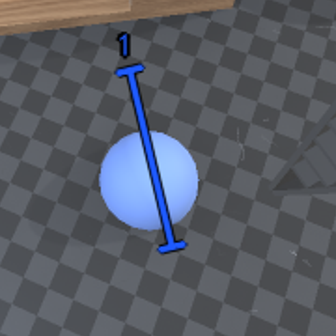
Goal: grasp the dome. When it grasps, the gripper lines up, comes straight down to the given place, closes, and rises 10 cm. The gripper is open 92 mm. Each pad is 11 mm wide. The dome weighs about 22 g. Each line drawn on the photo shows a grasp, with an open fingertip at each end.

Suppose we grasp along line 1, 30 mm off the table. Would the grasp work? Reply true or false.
false
